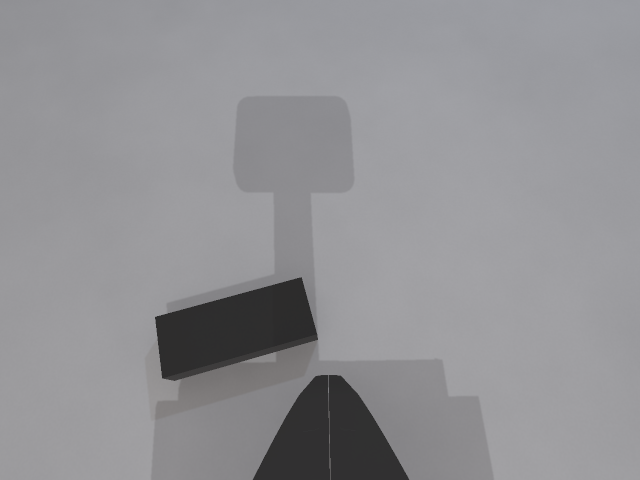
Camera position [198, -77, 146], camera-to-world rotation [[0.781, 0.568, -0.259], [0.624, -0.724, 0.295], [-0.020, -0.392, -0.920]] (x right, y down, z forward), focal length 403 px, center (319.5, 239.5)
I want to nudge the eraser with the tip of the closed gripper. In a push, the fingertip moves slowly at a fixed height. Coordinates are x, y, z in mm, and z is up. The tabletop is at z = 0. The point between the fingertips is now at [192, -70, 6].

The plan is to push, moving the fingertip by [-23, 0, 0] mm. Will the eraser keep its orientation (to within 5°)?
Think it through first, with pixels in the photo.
The push goes from [328, 378] to [275, 334].
In the photo, it goes mostly left.
The center of mass is at [238, 328].
The push's line passes above the center of mass.
Pushing left, above the center of mass, turns it counterclockwise.
Answer: No.
